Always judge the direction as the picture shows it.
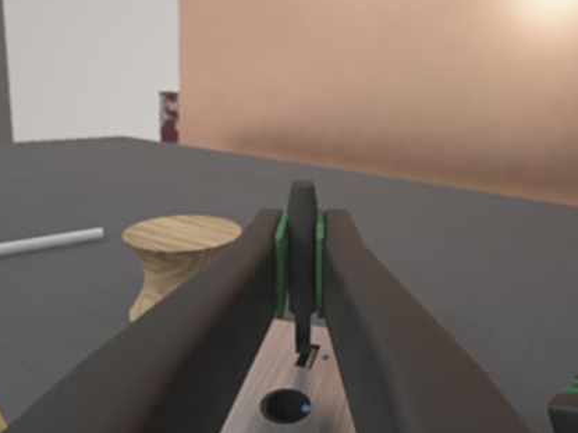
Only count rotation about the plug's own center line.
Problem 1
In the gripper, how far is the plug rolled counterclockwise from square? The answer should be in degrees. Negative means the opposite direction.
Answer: 0

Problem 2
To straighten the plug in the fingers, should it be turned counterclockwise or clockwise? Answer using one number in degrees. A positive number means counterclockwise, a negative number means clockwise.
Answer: 0

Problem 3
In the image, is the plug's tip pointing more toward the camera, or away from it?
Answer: away
